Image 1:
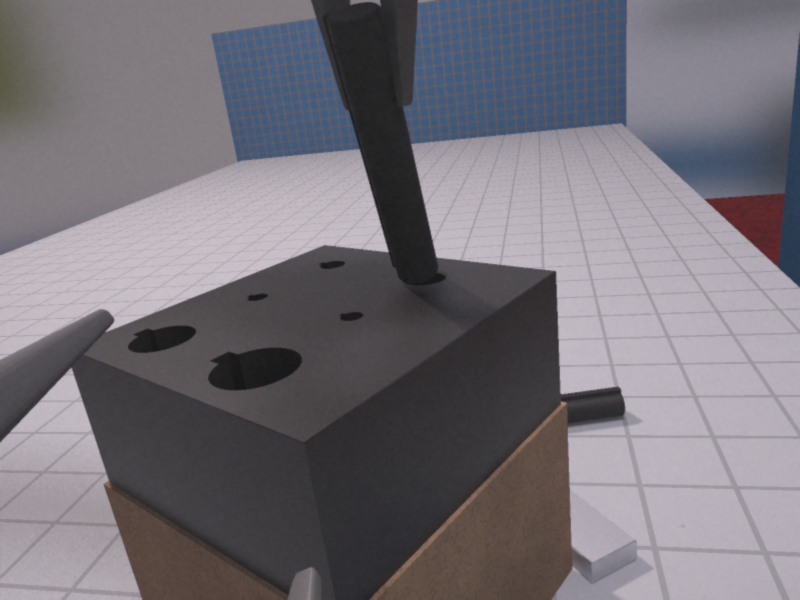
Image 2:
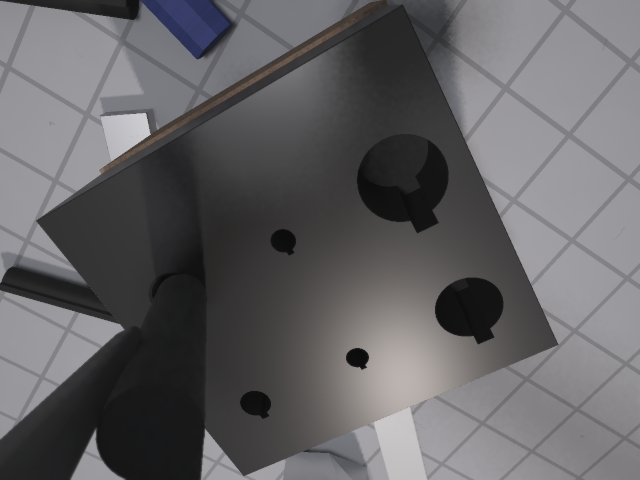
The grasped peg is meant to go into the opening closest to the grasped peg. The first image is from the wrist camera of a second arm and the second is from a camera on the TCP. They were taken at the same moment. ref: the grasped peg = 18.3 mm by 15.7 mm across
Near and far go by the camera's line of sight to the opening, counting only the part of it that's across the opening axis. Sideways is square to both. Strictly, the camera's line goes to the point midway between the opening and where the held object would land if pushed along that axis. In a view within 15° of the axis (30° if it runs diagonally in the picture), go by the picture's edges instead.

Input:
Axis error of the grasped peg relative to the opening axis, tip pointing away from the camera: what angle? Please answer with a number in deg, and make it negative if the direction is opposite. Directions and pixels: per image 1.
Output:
+20
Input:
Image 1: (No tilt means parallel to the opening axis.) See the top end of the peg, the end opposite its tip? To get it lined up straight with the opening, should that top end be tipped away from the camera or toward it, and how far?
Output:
Away from the camera, 20 degrees.
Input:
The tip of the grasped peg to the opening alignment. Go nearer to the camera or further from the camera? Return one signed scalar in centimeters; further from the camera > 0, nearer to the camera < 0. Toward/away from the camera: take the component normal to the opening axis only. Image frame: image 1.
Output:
+0.27
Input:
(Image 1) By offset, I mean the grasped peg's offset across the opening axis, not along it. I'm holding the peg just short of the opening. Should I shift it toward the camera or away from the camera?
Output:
I should shift it away from the camera.
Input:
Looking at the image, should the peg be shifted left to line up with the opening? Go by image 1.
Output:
No
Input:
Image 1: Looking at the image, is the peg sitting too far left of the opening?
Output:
Yes
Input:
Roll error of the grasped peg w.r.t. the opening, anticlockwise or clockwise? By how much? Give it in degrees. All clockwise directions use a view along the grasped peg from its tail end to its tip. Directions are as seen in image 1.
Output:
0 degrees
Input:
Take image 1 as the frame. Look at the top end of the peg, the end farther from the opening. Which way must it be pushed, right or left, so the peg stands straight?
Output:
Right
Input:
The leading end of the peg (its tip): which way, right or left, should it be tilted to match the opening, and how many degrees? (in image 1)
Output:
Left, 6°
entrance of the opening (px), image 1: (425, 277)
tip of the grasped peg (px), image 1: (418, 271)
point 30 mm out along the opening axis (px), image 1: (416, 199)
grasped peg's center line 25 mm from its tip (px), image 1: (404, 216)
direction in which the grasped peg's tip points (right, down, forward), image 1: [0.21, 0.74, 0.64]
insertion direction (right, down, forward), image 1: [0.12, 0.93, 0.35]
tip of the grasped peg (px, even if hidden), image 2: (181, 297)
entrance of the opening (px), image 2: (175, 296)
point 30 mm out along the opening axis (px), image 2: (146, 349)
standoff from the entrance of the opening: 0.37 cm
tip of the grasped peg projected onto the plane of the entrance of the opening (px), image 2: (184, 292)
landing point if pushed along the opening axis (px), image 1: (419, 280)
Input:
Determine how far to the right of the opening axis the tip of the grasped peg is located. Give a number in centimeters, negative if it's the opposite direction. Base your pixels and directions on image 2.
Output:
+0.19
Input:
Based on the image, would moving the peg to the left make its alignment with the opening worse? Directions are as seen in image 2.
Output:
No
